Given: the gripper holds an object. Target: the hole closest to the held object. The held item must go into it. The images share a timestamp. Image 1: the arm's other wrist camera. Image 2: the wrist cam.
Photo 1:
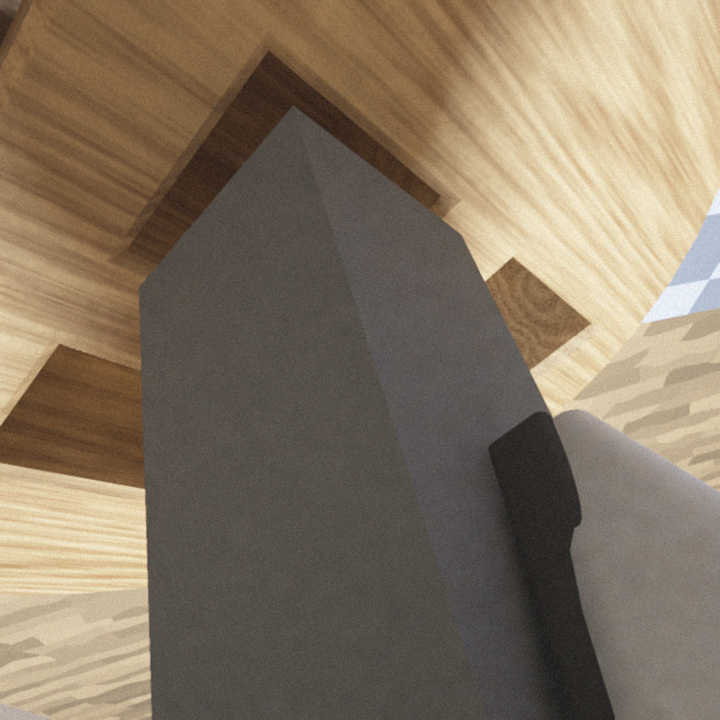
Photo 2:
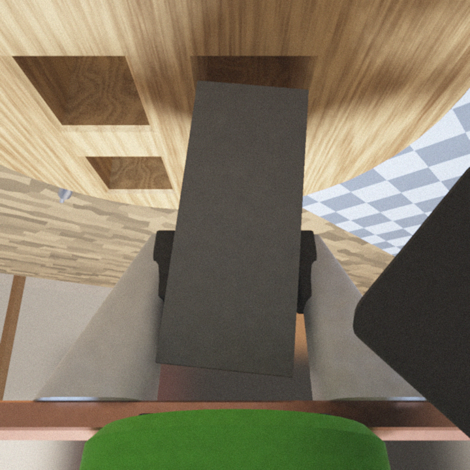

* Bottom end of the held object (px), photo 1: x=306, y=258
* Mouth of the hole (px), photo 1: x=293, y=229
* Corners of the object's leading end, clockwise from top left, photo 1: x=292, y=104, x=460, y=233, x=315, y=353, x=138, y=286
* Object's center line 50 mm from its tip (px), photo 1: x=400, y=610
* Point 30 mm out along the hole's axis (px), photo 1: x=340, y=372
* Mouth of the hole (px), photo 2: x=251, y=99
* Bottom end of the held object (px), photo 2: x=250, y=116
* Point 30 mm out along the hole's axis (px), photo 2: x=252, y=174
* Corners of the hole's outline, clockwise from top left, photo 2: x=196, y=60, x=311, y=60, x=293, y=129, x=205, y=129
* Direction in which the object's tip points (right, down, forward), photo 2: [0.10, -0.96, 0.26]
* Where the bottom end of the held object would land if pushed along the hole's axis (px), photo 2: x=250, y=101
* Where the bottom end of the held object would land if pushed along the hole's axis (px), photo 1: x=298, y=233
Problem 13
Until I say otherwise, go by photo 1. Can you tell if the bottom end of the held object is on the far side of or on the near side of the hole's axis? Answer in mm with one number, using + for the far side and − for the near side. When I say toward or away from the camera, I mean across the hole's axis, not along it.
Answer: 1
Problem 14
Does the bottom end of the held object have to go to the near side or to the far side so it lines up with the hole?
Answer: Near side
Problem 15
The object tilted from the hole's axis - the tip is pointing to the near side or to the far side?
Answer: Near side
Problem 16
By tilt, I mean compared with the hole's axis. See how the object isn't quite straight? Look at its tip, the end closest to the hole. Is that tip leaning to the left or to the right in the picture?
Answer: Right
